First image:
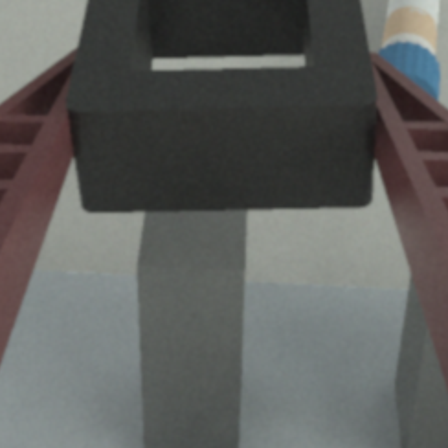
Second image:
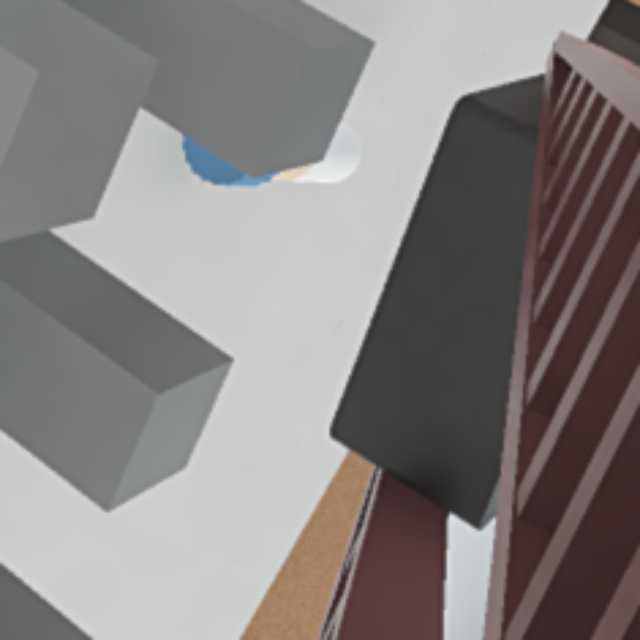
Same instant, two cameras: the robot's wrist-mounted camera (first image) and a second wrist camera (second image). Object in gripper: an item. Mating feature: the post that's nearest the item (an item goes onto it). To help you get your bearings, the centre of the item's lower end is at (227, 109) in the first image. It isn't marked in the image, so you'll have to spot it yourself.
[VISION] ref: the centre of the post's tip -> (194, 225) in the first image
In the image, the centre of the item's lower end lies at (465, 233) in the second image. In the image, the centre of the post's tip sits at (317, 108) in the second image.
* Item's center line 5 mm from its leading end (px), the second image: (510, 258)

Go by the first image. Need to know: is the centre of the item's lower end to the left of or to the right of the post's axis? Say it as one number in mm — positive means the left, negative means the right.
-4.1

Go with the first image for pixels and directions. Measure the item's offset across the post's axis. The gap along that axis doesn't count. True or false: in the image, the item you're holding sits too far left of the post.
False
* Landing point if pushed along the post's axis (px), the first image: (225, 212)
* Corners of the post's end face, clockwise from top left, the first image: (149, 183), (248, 188), (245, 271), (136, 265)

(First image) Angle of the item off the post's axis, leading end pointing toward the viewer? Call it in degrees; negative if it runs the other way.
0
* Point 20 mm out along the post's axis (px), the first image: (194, 111)

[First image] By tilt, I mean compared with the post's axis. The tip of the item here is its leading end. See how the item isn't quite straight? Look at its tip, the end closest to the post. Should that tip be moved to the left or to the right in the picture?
Left

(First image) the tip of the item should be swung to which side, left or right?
left
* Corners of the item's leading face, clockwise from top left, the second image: (455, 94), (584, 60), (472, 339), (322, 442)
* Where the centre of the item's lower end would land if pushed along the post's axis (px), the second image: (312, 141)
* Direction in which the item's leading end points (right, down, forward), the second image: [-0.84, -0.39, 0.37]

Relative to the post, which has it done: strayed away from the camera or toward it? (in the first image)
away
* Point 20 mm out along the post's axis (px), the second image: (487, 209)

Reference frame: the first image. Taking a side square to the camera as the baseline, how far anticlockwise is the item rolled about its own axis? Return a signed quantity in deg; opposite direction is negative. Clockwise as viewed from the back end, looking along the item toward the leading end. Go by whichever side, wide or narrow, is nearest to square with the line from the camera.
-3
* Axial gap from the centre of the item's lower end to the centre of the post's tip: 18.4 mm

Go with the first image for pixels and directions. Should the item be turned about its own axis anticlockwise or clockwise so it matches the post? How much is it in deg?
2° clockwise

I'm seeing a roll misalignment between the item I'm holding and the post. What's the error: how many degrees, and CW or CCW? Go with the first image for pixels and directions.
2° CCW
